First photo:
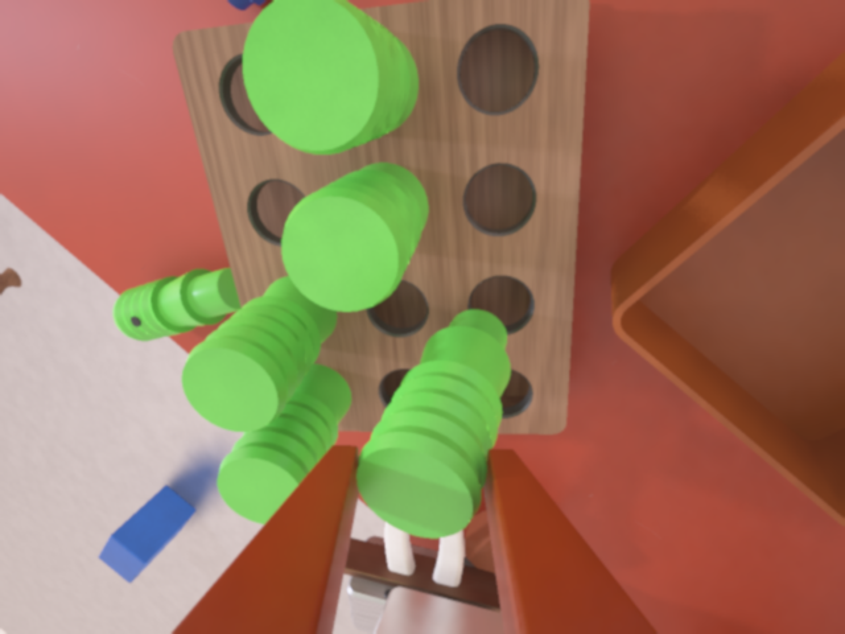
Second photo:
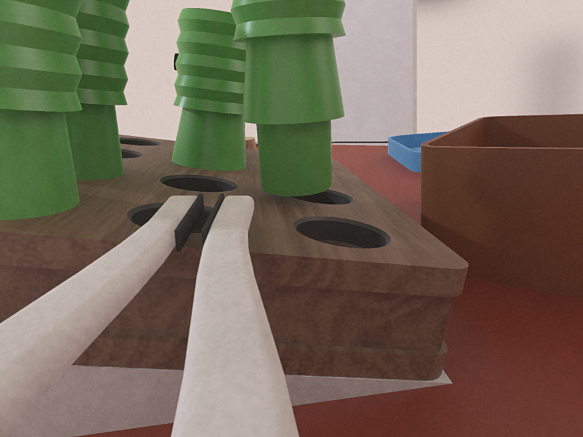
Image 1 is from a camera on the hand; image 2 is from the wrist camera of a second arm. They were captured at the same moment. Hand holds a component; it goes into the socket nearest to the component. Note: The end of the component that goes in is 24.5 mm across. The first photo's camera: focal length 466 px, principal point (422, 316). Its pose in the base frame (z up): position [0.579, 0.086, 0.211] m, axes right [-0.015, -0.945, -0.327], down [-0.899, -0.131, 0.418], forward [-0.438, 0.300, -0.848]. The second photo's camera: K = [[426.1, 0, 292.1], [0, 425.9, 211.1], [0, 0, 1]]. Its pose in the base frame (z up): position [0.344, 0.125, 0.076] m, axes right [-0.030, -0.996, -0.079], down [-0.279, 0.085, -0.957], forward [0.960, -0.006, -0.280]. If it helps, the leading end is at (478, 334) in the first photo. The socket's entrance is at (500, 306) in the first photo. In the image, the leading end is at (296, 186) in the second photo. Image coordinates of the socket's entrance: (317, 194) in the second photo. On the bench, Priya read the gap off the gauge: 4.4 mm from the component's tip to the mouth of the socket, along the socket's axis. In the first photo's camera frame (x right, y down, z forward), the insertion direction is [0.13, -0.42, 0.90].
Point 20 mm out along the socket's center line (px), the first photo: (502, 328)
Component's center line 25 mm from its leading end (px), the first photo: (464, 367)
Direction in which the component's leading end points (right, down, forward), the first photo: [0.30, -0.46, 0.84]
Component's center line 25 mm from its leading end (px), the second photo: (293, 112)
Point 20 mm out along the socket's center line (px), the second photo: (325, 141)
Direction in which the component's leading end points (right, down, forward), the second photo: [0.05, 0.95, 0.32]
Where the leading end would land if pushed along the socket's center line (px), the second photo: (295, 199)
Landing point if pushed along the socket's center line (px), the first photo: (478, 329)
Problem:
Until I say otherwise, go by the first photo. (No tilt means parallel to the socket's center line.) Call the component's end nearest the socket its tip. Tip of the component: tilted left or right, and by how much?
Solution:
Right by 10°
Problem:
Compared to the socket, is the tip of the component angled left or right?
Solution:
Right.
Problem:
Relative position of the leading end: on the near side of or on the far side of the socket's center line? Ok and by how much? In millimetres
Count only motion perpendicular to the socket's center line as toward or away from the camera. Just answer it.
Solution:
10.8 mm to the far side
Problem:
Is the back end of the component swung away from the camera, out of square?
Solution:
Yes
